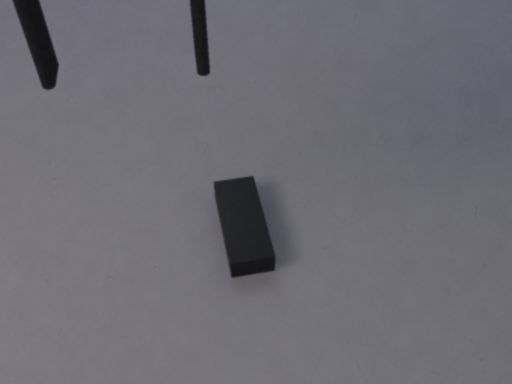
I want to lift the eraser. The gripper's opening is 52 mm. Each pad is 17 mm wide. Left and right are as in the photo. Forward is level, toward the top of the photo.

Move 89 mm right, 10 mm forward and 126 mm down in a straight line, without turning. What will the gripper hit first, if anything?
The eraser
